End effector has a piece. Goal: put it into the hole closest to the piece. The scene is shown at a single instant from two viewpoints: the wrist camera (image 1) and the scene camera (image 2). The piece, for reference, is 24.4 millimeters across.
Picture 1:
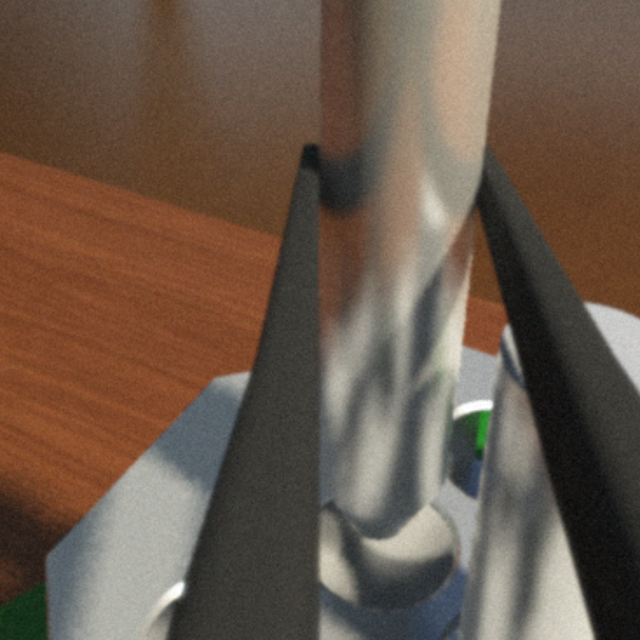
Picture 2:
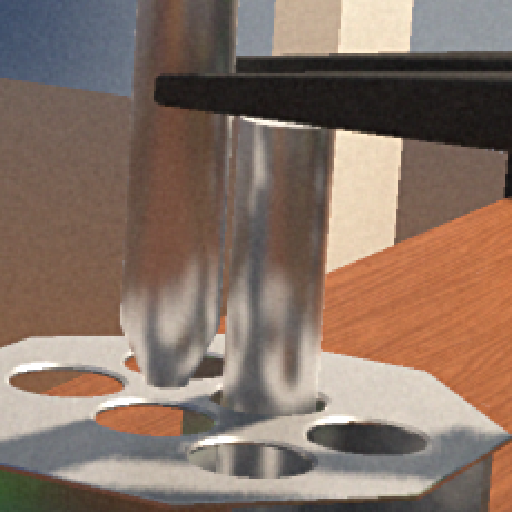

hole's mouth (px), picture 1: x=380, y=539
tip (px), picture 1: x=376, y=517
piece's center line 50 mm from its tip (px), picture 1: x=390, y=308
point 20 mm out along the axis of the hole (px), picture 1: x=385, y=467
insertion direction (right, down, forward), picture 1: [-0.01, 0.87, 0.49]
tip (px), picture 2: x=166, y=382
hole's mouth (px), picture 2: x=154, y=416
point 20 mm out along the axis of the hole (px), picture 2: x=159, y=337
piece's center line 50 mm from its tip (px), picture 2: x=177, y=182
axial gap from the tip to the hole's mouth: 0.92 cm
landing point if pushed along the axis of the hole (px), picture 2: x=164, y=418
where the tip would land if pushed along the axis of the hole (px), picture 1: x=374, y=549
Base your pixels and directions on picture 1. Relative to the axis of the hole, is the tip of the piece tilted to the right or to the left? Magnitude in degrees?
0°
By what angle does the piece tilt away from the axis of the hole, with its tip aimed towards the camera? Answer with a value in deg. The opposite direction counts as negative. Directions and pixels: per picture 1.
0
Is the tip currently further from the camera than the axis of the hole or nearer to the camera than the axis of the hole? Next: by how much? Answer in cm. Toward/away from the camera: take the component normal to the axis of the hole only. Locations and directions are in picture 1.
nearer, 0.24 cm
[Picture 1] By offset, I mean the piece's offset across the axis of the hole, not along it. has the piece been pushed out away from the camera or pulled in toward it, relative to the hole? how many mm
pulled in toward the camera, 2.4 mm
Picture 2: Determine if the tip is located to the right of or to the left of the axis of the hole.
right
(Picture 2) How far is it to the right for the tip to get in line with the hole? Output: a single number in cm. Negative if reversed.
-0.23
